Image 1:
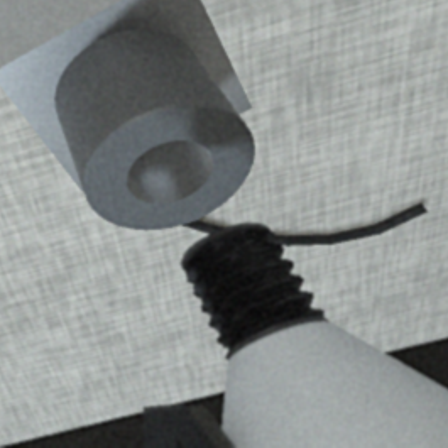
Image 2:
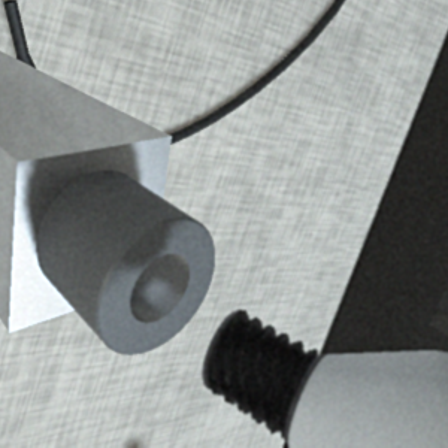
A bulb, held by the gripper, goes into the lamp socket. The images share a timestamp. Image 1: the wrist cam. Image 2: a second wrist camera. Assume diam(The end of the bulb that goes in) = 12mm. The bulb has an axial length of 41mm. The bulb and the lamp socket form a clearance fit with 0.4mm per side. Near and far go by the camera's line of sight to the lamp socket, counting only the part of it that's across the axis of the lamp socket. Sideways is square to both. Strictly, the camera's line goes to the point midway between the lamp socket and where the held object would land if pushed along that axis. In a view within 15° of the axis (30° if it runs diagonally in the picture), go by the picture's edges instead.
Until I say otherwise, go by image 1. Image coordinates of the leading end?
(223, 246)
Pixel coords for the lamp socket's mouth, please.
(169, 173)
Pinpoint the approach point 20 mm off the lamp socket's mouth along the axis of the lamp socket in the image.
(231, 292)
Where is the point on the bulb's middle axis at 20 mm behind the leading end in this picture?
(326, 427)
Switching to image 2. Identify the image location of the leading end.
(223, 347)
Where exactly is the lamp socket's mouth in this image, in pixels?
(160, 288)
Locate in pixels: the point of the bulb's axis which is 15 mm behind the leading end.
(336, 416)
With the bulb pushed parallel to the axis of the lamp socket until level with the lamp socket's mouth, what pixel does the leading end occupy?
(149, 283)
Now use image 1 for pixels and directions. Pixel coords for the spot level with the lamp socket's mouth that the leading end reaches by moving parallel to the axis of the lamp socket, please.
(174, 156)
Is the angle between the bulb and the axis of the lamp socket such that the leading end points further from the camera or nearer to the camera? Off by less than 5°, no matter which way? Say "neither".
Nearer
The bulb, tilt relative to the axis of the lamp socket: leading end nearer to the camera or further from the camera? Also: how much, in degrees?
Nearer, 14°
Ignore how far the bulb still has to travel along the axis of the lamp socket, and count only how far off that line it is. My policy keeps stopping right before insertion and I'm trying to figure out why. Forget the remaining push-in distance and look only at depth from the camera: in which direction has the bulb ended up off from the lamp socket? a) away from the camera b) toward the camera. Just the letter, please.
b
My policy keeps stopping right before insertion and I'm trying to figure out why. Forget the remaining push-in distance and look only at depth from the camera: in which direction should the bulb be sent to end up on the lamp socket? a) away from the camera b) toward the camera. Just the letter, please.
a
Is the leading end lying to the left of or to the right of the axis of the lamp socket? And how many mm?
Right, 2 mm
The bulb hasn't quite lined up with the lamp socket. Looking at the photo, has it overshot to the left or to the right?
It has overshot to the right.
